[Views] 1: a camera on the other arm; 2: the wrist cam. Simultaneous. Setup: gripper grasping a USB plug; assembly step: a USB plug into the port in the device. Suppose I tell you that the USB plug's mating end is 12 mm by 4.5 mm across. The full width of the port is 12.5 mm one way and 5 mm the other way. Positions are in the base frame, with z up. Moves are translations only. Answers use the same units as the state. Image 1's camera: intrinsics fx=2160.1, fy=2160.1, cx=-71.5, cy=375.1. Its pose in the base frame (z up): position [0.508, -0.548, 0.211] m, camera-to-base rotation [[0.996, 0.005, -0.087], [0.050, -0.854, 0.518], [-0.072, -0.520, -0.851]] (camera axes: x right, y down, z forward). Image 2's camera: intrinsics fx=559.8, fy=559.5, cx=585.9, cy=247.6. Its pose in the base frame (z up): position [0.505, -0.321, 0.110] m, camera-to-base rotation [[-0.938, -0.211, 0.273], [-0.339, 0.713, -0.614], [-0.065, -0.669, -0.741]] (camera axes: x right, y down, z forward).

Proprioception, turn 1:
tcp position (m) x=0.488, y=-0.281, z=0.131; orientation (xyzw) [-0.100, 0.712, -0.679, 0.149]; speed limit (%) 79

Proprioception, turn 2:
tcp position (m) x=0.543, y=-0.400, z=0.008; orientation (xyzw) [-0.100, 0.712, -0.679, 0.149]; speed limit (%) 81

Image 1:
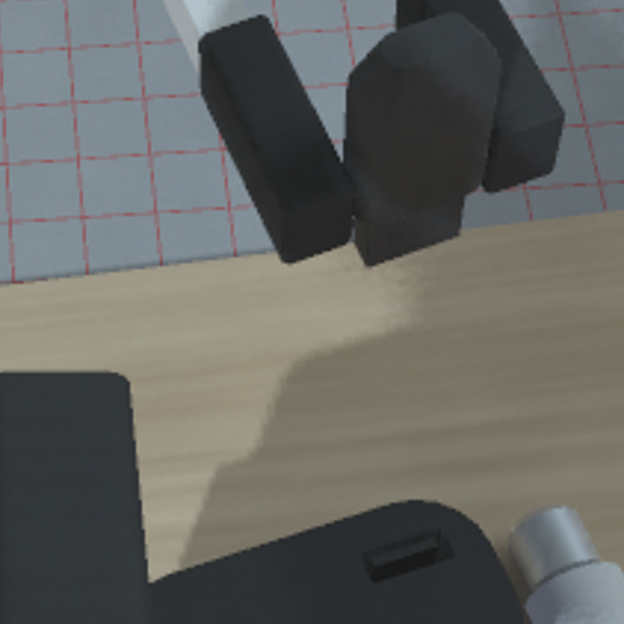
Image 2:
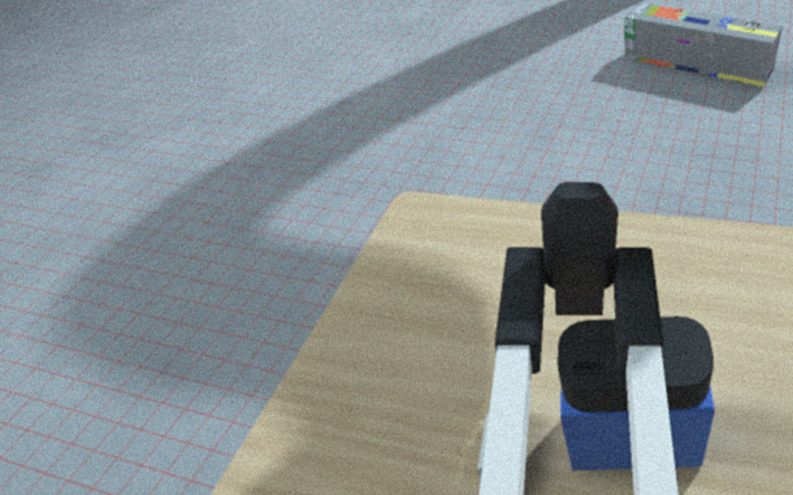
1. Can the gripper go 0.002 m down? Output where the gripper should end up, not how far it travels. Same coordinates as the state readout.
x=0.543, y=-0.400, z=0.006
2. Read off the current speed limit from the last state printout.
81%
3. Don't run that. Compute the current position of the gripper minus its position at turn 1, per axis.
x=0.055, y=-0.119, z=-0.123
